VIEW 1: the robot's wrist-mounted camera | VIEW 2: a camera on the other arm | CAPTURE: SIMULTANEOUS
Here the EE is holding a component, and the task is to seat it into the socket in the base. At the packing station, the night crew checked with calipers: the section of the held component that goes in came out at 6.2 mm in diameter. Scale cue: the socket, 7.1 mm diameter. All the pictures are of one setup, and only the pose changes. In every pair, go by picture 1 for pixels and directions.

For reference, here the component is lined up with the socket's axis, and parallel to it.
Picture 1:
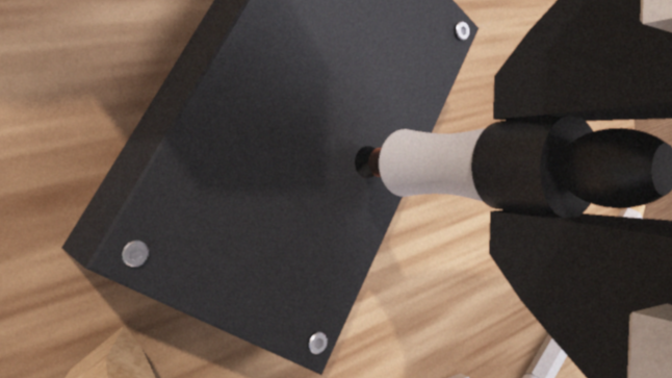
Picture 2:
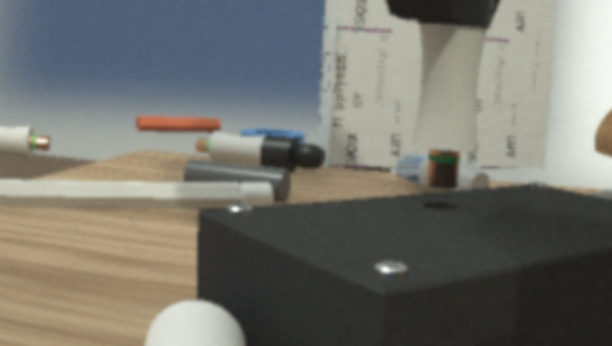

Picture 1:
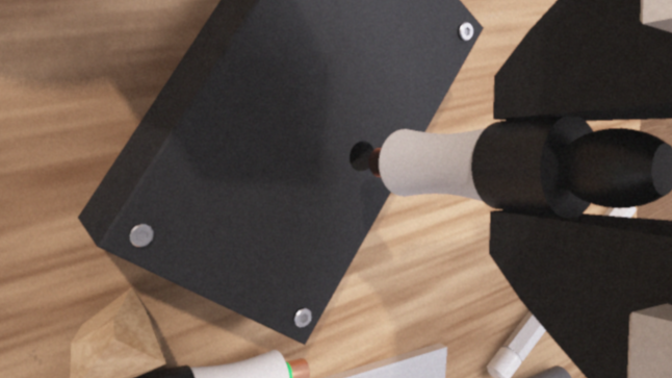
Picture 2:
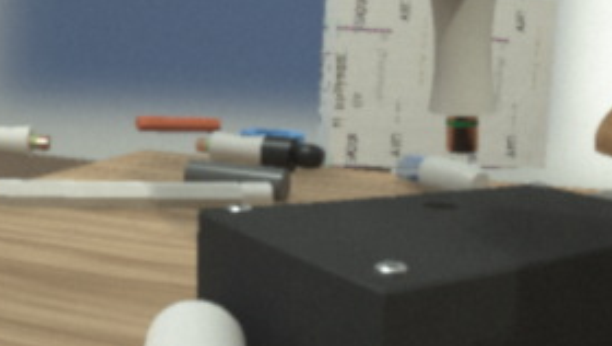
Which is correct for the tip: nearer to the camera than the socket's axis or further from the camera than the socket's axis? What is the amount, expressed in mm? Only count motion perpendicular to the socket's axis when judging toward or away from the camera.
4 mm nearer
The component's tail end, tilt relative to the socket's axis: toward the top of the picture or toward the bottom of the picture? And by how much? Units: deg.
8° up

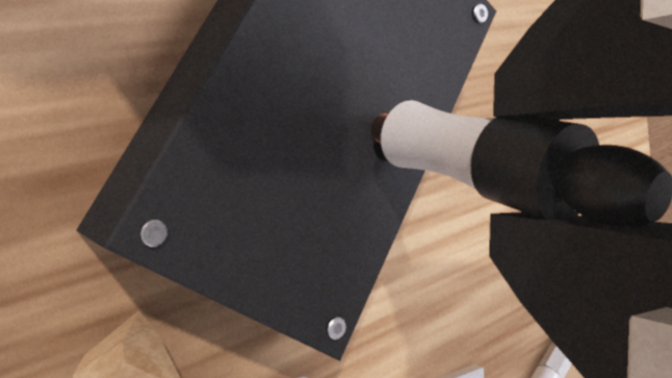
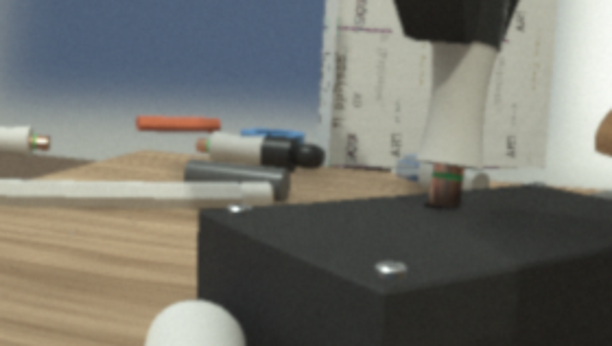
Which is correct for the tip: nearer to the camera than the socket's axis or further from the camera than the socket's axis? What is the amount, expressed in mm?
1 mm nearer
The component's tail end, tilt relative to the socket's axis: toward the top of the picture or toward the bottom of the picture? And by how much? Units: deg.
11° down

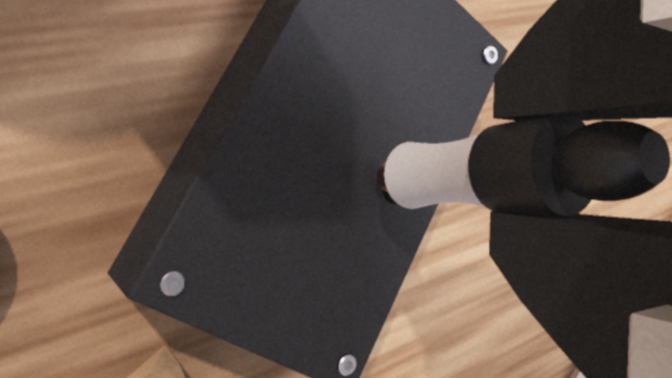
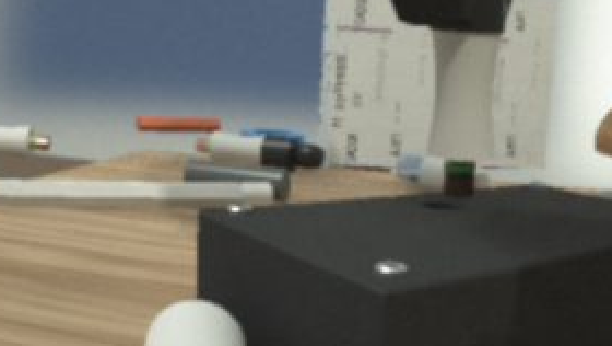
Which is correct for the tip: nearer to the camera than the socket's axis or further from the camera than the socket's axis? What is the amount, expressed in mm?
4 mm nearer
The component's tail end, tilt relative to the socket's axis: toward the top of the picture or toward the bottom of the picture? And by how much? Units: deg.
5° up

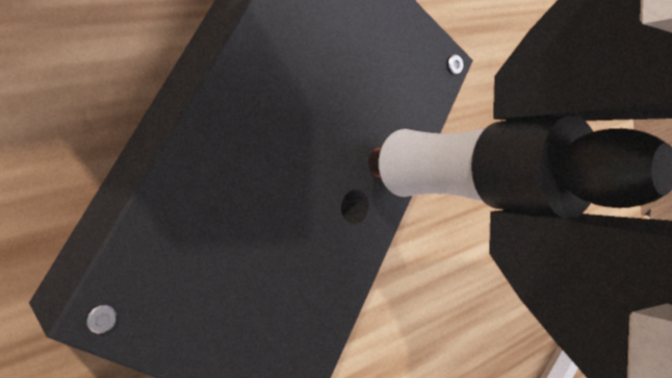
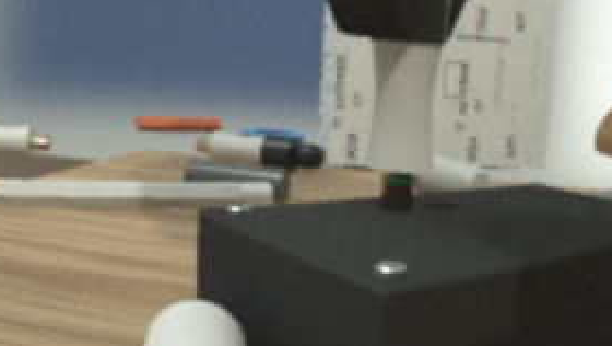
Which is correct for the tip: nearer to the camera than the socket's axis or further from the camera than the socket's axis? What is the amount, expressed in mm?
5 mm further
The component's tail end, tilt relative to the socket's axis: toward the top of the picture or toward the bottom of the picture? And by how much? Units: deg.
0°

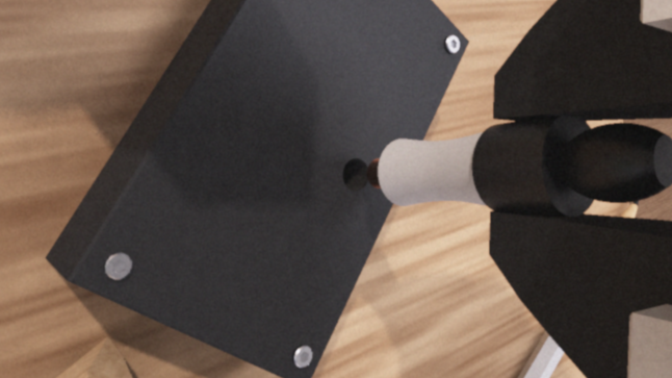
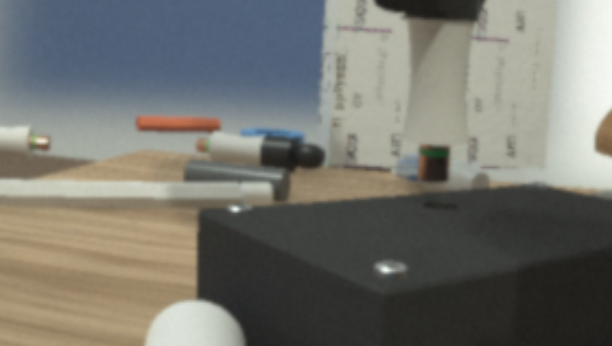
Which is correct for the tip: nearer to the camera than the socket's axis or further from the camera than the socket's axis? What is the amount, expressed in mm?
2 mm further
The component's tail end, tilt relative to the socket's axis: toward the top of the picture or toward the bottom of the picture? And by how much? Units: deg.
3° up
